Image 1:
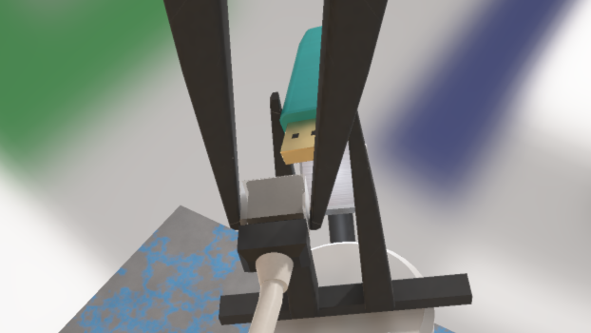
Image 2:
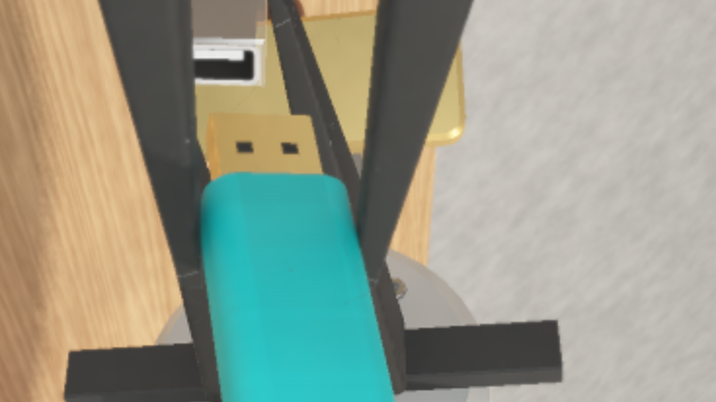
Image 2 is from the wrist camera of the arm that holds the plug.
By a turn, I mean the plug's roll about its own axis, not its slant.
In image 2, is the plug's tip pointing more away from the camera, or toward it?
away

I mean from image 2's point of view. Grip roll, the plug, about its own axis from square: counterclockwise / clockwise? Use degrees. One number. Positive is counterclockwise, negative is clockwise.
-10

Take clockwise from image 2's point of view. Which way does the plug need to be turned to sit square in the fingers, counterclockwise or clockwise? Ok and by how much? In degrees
counterclockwise, 10°
